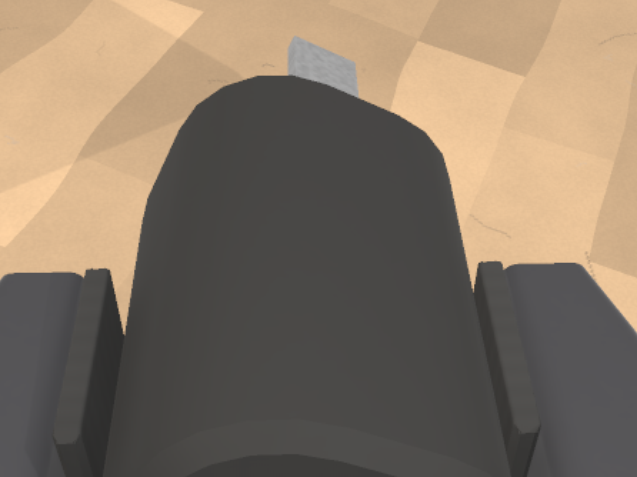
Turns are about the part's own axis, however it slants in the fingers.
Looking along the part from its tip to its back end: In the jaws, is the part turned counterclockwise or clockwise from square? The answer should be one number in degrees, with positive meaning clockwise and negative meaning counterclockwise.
-26.4

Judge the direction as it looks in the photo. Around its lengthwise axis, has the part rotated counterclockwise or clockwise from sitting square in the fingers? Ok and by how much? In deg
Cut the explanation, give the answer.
clockwise, 26.4°
